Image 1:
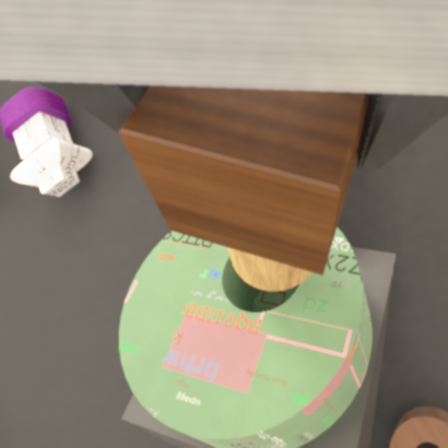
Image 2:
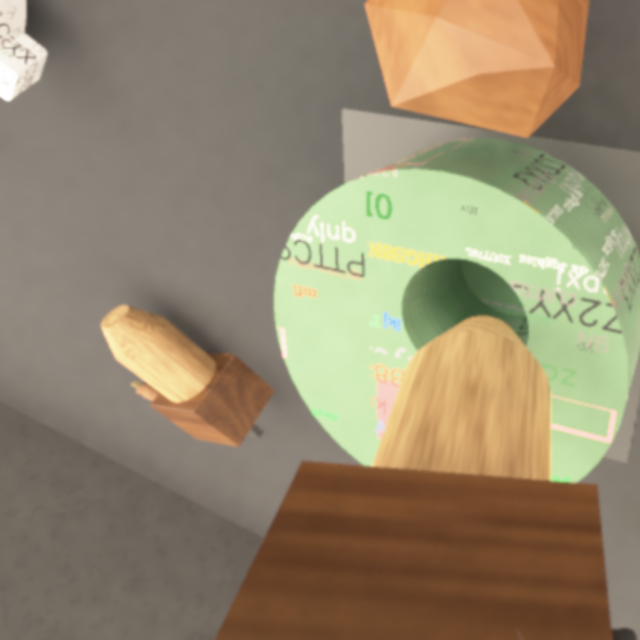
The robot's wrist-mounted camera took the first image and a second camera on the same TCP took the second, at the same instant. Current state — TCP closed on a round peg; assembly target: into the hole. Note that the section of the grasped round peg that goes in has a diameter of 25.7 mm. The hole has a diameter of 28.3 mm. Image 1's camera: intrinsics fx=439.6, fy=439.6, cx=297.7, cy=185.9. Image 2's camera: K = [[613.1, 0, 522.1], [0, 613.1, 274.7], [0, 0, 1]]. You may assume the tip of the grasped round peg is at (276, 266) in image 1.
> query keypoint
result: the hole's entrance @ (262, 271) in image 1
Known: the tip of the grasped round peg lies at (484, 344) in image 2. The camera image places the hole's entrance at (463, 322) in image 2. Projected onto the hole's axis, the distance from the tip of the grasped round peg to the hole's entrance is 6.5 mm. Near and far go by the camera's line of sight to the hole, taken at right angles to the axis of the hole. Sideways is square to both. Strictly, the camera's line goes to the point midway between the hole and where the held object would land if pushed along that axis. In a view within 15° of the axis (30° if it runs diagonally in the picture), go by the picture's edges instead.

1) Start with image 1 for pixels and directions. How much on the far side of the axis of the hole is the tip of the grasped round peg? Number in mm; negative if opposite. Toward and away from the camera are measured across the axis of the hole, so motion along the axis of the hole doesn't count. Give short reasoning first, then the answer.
Image 1: tip at (276, 266), hole at (262, 271)
Image 2: tip at (484, 344), hole at (463, 322)
Let g be the gap along the axis, d the offset away from image 1's camera, and s the offset to the right in image 1
s ≈ 4.8 mm
In image 1 it looks -1.0 mm out along the axis: 0.53 g + 0.85 d - 0.03 s = -1.0
In image 2 it looks 0.7 mm out along the axis: 0.58 g - 0.15 d - 0.8 s = 0.7
Solving: g = 6.5 mm, d = -5.1 mm
Answer: -5.1
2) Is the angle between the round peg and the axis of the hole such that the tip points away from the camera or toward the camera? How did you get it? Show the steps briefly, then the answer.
Tip at (276, 266)
50 mm back along its center line: (270, 185)
If it were straight, that would be at (220, 165)
The difference has a component of 36.6 px toward the camera
At about 3.21 px/mm, that's 36.6 / 3.21 = 11.4 mm
Its tail end leans asin(11.4 / 50) = 13° that way, so its tip points away from the camera
Answer: Away
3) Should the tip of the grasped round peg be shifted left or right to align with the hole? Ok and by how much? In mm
Left, 4.8 mm
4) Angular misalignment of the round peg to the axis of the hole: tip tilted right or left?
Left
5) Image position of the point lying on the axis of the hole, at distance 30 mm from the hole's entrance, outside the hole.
(232, 223)
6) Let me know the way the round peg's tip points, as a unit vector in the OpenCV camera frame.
[-0.02, 0.51, 0.86]
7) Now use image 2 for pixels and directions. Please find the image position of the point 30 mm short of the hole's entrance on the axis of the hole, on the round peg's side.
(393, 403)
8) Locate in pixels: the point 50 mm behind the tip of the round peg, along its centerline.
(446, 573)
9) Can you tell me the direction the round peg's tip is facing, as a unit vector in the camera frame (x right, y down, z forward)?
[0.04, -0.46, 0.89]
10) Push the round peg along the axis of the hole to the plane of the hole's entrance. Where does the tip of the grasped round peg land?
(495, 329)
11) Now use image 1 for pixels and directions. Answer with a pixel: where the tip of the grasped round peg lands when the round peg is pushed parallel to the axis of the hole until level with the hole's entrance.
(281, 275)
